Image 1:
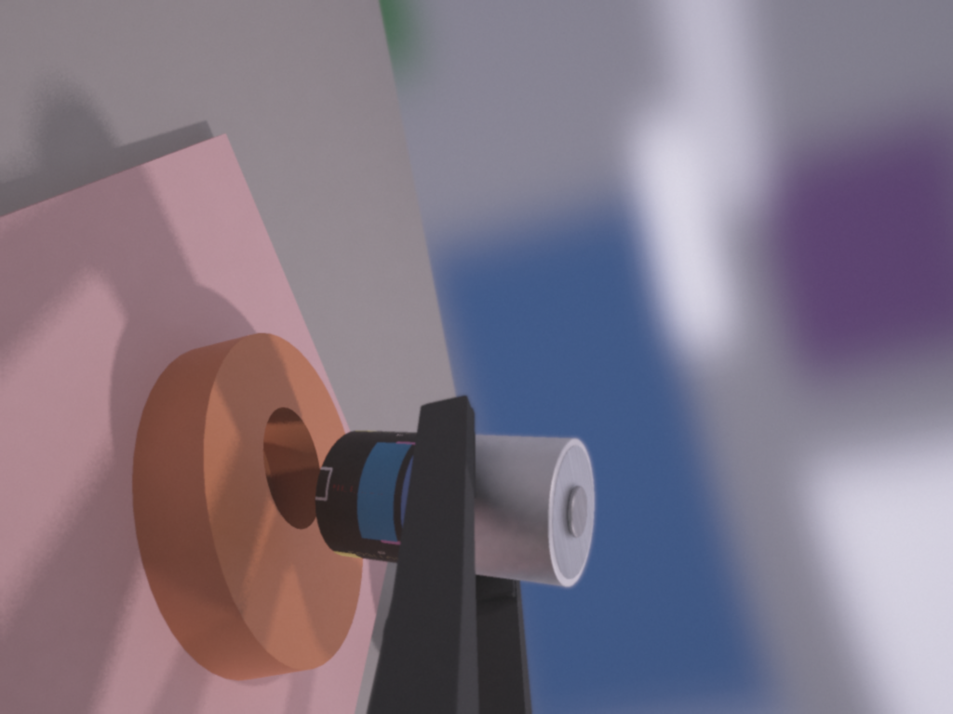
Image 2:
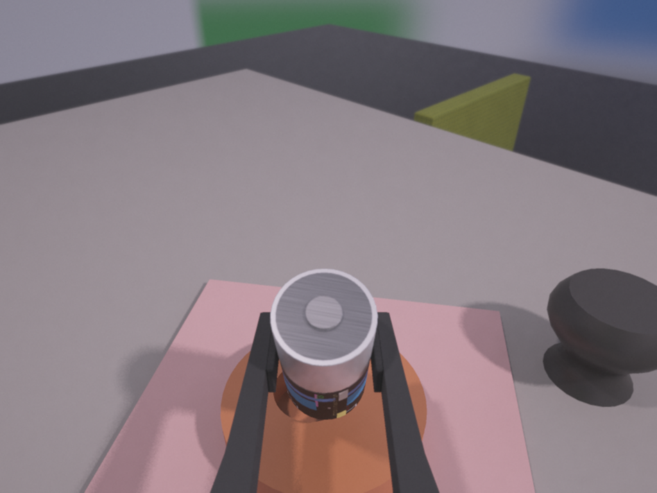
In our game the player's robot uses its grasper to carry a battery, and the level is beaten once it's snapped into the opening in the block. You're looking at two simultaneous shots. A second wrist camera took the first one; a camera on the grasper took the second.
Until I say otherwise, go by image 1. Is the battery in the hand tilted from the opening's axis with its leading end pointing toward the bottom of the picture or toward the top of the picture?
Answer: up

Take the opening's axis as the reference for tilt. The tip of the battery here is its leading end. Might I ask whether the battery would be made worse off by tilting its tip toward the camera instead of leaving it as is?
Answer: No

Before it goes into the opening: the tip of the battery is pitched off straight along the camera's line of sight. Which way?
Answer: Away from the lens

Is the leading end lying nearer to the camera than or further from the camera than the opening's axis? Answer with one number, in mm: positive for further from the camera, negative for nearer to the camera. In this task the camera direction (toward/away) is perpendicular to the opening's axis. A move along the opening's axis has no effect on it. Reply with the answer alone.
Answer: -1.2
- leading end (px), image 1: (354, 492)
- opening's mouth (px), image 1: (294, 467)
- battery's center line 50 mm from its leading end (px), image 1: (529, 507)
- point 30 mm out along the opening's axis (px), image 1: (398, 444)
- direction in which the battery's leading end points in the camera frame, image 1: [-0.90, 0.01, 0.44]
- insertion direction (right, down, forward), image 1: [-0.96, 0.22, 0.16]
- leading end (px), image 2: (325, 379)
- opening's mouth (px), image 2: (311, 389)
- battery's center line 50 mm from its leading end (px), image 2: (324, 328)
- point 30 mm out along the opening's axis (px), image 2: (309, 342)
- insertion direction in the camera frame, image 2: [0.00, 0.81, 0.58]
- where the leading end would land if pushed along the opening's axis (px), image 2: (325, 403)
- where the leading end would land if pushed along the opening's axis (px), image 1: (298, 503)

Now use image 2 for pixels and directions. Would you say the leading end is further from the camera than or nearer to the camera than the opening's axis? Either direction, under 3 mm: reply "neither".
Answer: nearer

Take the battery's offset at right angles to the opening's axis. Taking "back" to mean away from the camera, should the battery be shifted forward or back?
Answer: back
